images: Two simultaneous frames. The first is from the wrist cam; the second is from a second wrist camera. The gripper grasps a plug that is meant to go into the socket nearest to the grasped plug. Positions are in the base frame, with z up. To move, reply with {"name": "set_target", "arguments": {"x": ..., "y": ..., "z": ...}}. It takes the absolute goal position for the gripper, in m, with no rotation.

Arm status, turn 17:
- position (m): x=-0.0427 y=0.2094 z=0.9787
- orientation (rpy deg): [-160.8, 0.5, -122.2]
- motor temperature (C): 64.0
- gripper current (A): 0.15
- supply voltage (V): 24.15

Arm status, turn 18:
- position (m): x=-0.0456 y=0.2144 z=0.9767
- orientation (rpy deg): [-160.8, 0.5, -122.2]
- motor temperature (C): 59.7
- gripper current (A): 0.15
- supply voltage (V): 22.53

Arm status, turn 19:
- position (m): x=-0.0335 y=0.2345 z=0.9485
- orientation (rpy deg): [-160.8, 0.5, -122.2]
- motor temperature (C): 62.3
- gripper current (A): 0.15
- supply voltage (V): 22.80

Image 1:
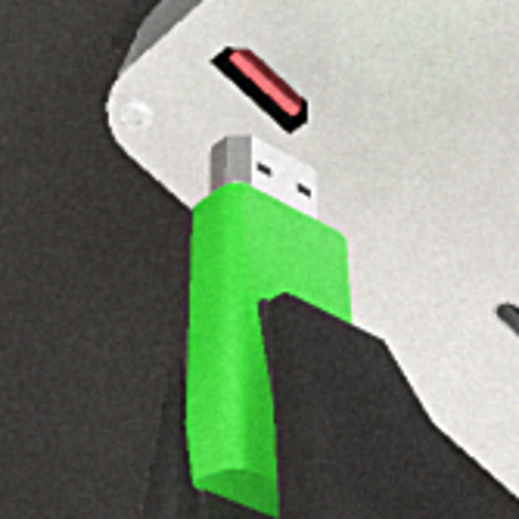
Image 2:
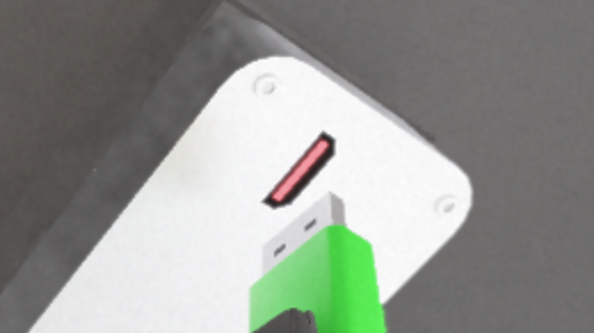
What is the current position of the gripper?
x=-0.0335 y=0.2345 z=0.9485
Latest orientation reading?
[-160.8, 0.5, -122.2]
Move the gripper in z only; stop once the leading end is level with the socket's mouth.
{"name": "set_target", "arguments": {"x": -0.0335, "y": 0.2345, "z": 0.9375}}
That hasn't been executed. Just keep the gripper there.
{"name": "set_target", "arguments": {"x": -0.0335, "y": 0.2345, "z": 0.9485}}
